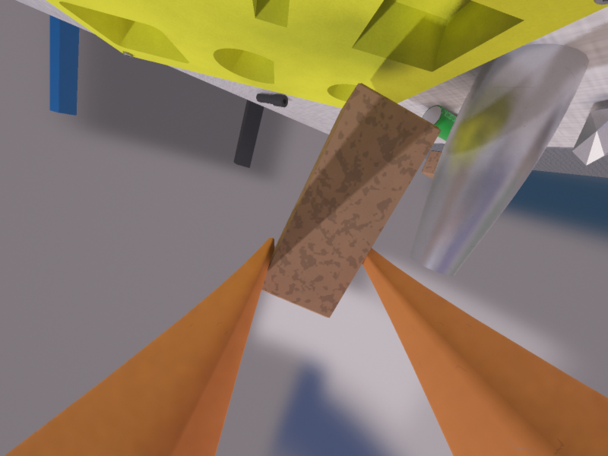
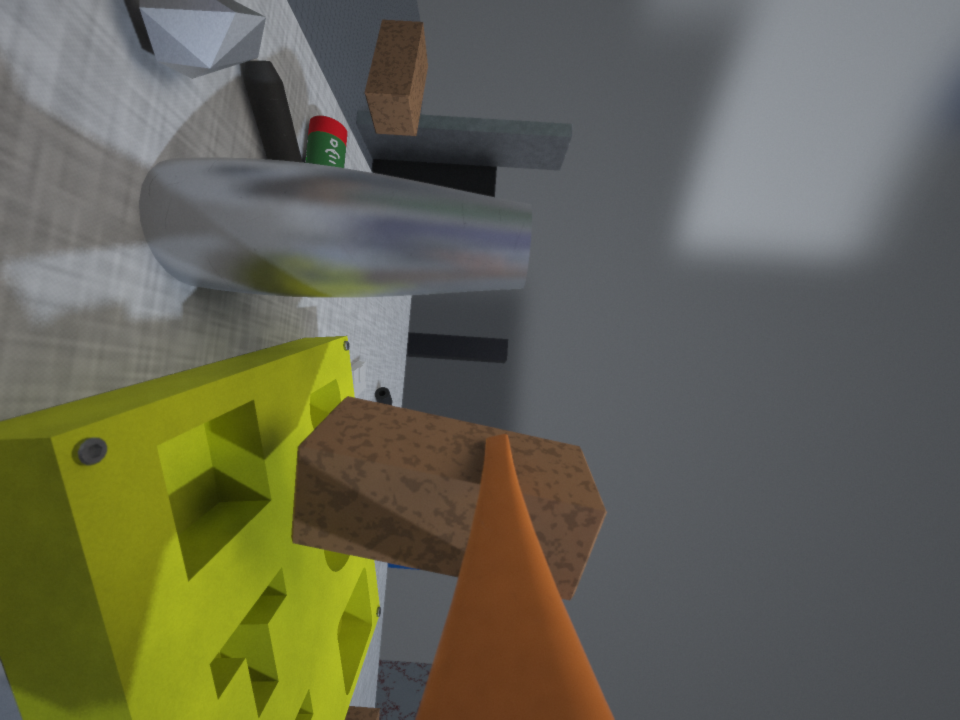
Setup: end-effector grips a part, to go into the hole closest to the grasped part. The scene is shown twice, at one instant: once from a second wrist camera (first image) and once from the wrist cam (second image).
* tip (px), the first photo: (384, 116)
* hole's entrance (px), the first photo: (421, 36)
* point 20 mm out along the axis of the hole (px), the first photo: (404, 96)
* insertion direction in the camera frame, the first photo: [0.18, -0.94, -0.27]
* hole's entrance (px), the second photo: (225, 478)
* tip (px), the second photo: (319, 462)
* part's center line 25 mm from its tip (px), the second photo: (388, 477)
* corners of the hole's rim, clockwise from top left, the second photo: (156, 445), (254, 399), (271, 500), (188, 581)
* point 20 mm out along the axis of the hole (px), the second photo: (285, 476)
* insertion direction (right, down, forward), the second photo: [-1.00, 0.05, 0.03]
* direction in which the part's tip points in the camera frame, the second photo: [-0.98, -0.22, -0.02]
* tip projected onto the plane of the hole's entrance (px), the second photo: (248, 464)
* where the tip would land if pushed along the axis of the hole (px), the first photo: (401, 50)

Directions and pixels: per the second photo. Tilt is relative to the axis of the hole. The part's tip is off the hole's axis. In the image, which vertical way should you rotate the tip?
Down

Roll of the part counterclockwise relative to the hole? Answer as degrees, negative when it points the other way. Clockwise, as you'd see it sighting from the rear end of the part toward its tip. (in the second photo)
7

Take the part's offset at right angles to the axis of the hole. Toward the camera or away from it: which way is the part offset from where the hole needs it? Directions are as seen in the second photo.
Away

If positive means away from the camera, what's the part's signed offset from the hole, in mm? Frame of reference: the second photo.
+11 mm

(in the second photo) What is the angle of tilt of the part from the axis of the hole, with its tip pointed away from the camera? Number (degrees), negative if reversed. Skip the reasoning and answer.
-7

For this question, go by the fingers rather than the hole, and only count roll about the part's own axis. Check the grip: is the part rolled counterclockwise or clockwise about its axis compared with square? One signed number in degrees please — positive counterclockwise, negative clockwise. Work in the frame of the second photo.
-1
